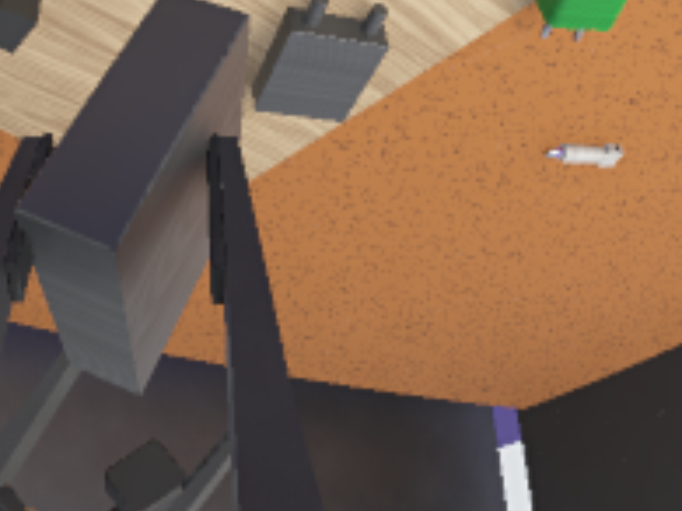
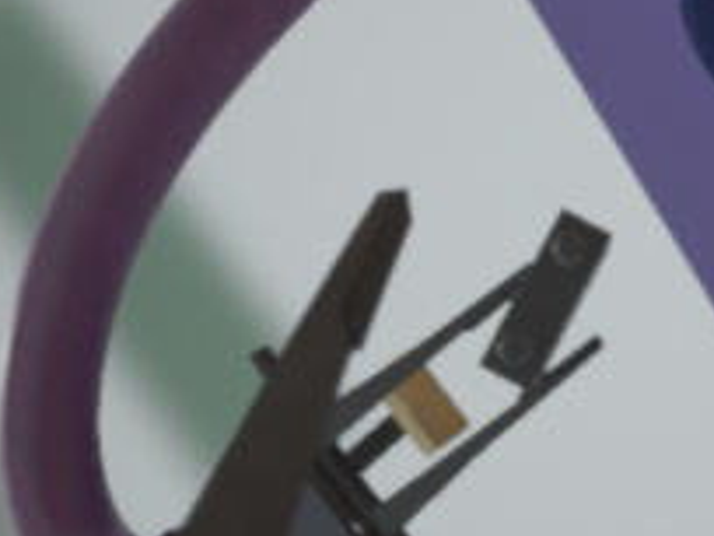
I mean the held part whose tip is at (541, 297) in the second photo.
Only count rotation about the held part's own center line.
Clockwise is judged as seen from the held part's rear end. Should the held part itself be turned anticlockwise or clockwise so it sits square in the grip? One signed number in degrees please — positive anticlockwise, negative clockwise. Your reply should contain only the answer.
24
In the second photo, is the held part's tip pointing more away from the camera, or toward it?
toward
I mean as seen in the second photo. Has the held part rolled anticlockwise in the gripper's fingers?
yes
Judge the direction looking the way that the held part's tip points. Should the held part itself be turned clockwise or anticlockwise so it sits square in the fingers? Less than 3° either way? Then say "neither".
anticlockwise
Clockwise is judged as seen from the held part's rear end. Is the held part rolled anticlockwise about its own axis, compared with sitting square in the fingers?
no
